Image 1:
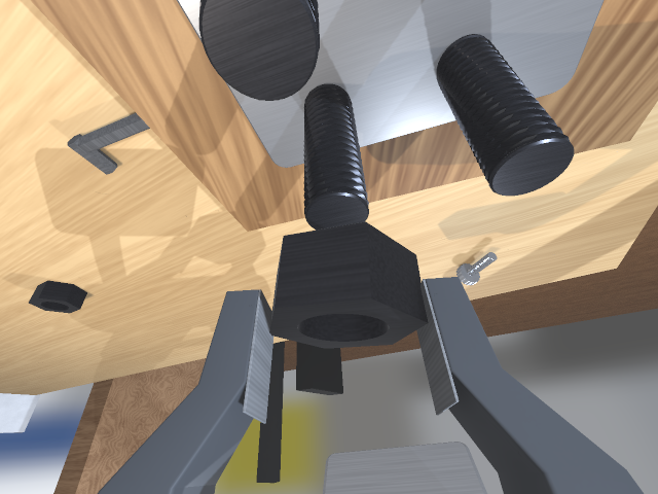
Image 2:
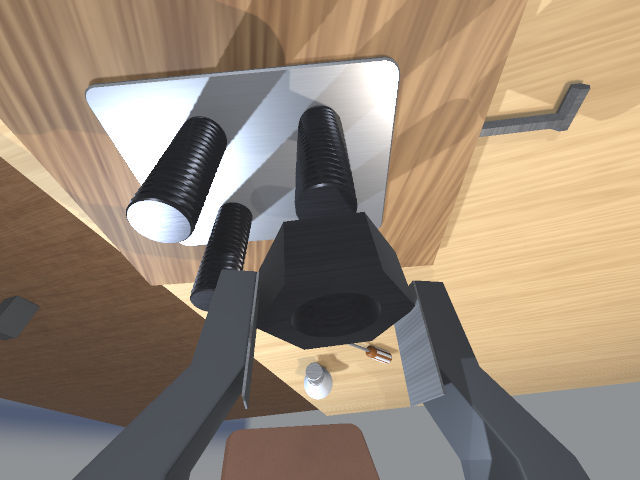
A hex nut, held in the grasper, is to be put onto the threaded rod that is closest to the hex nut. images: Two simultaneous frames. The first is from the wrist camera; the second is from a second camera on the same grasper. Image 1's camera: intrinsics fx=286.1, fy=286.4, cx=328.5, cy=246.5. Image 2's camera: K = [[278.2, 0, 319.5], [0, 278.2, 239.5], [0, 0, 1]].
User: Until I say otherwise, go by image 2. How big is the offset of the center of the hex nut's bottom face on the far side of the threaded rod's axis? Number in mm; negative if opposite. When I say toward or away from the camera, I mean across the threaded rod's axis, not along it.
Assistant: 3
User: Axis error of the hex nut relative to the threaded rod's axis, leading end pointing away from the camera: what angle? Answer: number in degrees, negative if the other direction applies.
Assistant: -1
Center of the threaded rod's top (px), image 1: (337, 216)
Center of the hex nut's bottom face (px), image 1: (342, 263)
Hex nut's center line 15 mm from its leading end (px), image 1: (342, 310)
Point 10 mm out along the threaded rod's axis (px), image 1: (339, 239)
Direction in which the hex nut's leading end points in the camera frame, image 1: [0.02, -0.84, 0.54]
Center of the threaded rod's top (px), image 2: (326, 210)
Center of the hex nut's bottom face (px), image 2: (327, 259)
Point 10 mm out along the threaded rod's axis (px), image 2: (327, 229)
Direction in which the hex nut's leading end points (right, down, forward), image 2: [-0.10, -0.73, 0.68]
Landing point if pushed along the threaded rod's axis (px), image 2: (324, 216)
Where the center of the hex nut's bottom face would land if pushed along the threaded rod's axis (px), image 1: (337, 211)
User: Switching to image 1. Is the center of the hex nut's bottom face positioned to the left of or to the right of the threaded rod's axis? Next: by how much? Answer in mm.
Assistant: 0 mm
